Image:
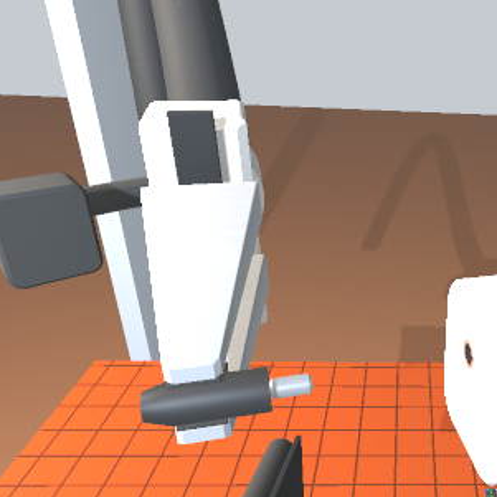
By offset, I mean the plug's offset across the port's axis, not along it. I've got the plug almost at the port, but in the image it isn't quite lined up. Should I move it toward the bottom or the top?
top
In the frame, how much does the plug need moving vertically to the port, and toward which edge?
2 mm, toward the top edge
